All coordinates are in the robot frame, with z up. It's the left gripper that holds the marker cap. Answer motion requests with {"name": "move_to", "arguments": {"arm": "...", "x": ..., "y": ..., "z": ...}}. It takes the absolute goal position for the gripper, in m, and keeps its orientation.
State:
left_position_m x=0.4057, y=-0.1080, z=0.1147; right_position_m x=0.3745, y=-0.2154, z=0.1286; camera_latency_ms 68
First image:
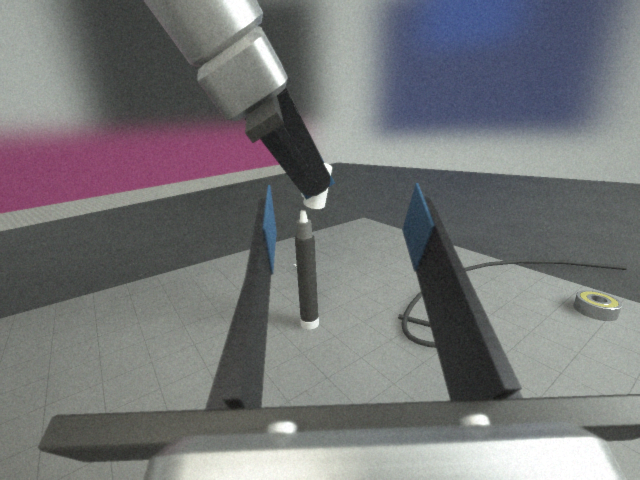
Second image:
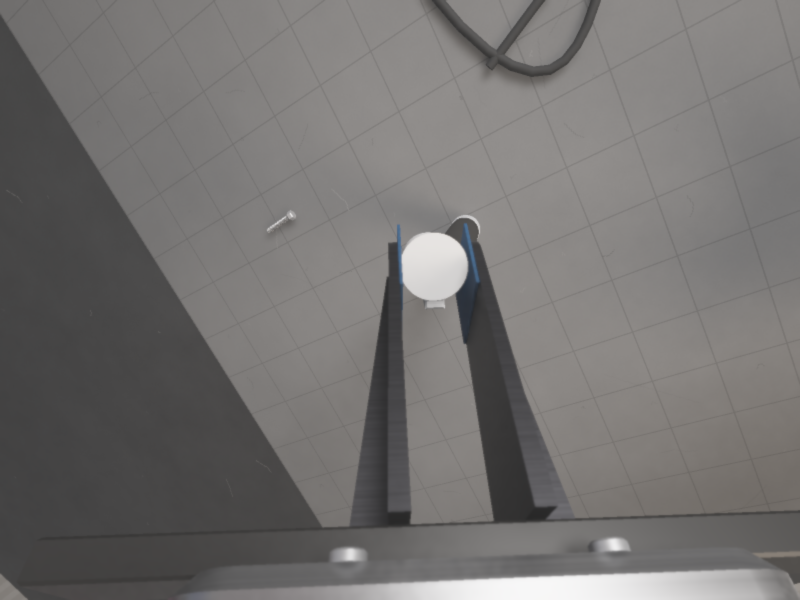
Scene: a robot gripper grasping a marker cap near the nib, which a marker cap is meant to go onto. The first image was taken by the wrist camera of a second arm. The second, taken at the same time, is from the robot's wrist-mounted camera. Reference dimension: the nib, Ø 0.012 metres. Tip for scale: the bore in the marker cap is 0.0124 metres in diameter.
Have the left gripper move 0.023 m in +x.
{"name": "move_to", "arguments": {"arm": "left", "x": 0.4287, "y": -0.1080, "z": 0.1147}}
